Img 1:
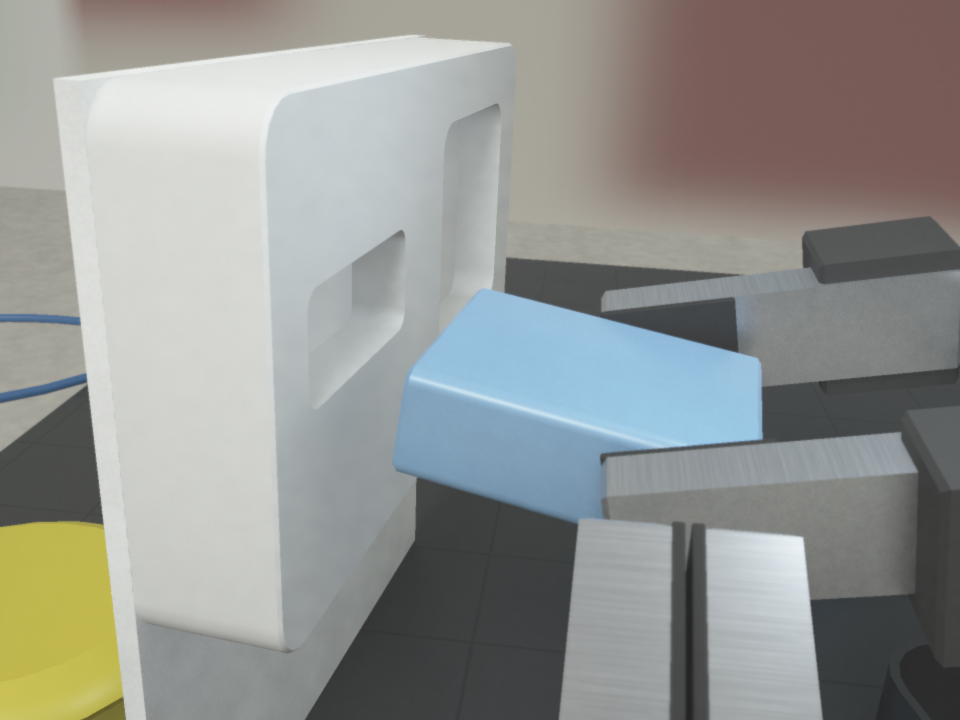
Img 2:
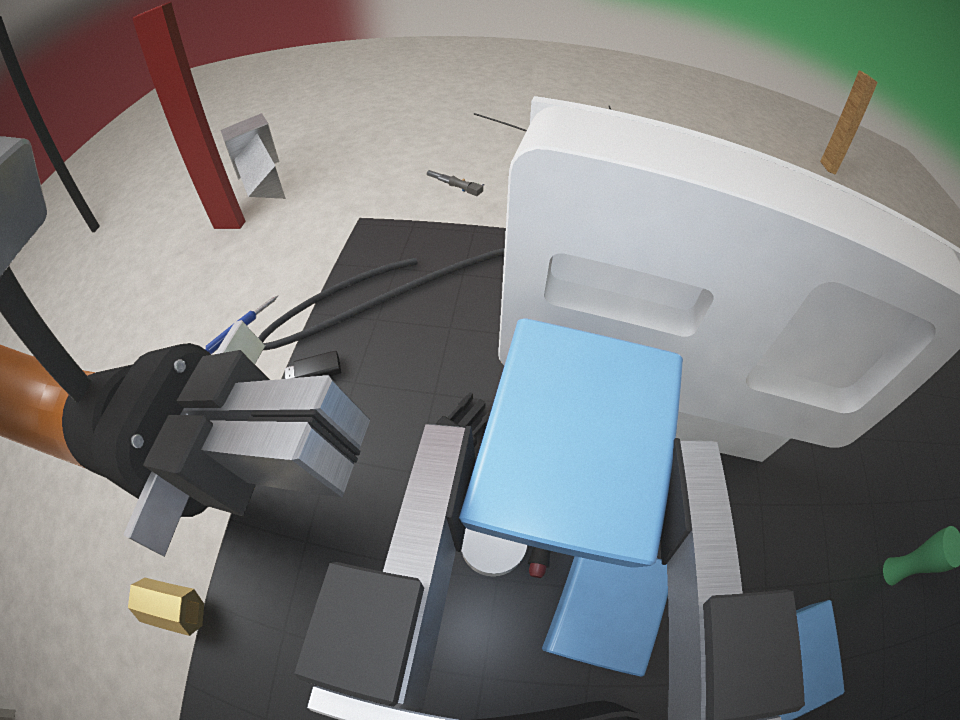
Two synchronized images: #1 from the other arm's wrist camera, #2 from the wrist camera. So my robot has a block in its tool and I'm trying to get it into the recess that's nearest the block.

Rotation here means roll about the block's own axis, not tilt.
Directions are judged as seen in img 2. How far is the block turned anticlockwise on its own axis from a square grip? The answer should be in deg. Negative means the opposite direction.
-3.5
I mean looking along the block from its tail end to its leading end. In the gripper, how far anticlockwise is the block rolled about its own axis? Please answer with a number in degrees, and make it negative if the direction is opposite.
-3.5
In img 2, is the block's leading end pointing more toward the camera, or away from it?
away
